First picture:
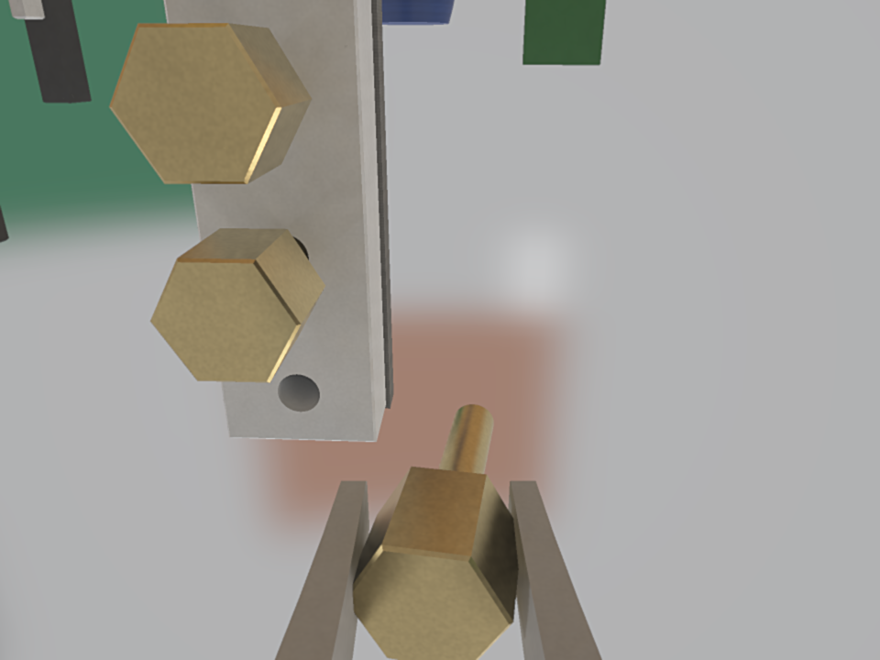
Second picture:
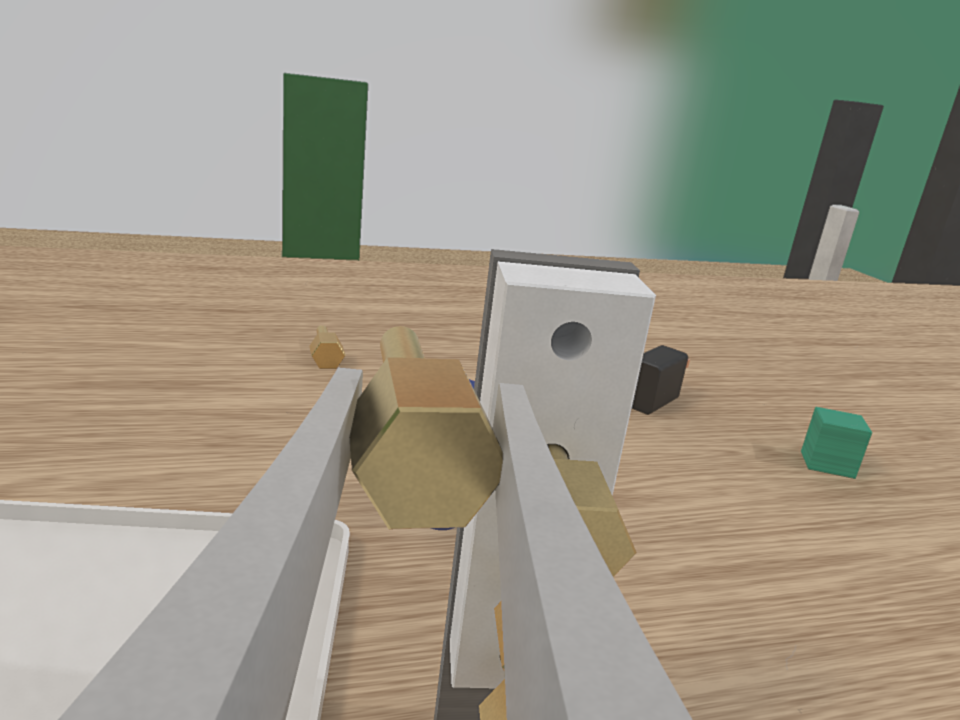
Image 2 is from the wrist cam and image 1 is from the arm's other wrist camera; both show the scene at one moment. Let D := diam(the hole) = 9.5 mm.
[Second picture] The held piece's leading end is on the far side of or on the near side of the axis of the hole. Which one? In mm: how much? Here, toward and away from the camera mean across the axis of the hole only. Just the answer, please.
near side, 12.9 mm
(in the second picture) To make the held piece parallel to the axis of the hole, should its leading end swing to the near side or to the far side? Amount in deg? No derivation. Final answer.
far side, 2 deg
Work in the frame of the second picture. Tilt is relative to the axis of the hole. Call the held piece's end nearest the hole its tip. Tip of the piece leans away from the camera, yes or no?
No
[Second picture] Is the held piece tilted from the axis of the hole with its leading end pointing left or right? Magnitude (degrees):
left, 7 deg
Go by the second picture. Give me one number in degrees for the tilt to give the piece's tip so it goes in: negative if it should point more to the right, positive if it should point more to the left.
-7°
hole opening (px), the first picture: (298, 393)
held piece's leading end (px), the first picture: (473, 420)
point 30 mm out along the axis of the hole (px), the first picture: (257, 473)
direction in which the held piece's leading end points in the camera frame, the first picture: [0.18, -0.39, 0.90]
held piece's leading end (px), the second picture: (399, 344)
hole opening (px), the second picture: (571, 341)
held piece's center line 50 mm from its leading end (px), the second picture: (433, 469)
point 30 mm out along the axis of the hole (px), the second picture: (601, 397)
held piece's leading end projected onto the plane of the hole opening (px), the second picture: (400, 327)
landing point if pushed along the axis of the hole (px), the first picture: (473, 397)
